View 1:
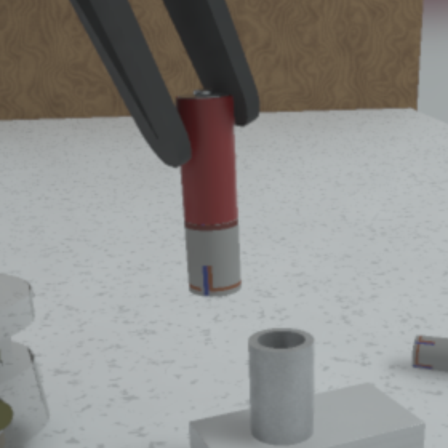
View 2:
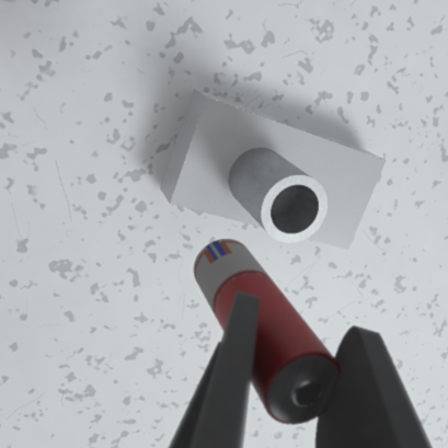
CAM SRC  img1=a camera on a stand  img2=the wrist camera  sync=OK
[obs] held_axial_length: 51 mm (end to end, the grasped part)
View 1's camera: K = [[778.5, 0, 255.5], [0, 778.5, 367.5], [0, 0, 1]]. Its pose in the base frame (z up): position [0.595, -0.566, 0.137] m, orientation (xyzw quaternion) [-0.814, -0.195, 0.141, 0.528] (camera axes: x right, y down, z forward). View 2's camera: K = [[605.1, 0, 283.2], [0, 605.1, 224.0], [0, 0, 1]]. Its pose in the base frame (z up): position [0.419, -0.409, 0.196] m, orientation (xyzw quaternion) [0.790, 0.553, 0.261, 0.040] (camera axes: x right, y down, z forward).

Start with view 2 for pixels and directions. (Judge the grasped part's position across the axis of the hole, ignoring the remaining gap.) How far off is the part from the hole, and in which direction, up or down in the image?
1.8 mm down

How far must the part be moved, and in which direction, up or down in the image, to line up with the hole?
1.8 mm up
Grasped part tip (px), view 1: (215, 289)
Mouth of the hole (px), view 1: (281, 339)
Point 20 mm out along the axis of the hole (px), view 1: (280, 277)
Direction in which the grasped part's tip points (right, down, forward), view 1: [0.03, 0.91, 0.41]
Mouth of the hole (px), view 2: (295, 209)
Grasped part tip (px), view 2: (222, 265)
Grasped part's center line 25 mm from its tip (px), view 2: (256, 316)
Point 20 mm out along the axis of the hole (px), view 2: (325, 235)
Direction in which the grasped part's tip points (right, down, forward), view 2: [-0.36, -0.35, 0.87]
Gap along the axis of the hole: 23.8 mm
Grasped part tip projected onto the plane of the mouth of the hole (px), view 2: (197, 229)
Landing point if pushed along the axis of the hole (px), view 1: (219, 369)
